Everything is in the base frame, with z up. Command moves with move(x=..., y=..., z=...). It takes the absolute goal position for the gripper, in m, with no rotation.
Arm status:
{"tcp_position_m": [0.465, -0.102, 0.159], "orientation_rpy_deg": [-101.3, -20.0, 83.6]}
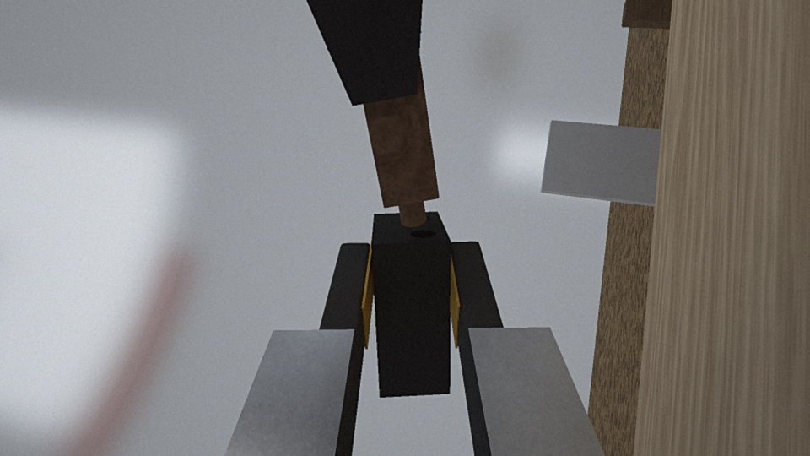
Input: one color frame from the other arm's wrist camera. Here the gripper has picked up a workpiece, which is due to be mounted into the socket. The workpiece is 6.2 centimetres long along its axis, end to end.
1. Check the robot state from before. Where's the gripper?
[0.465, -0.102, 0.159]
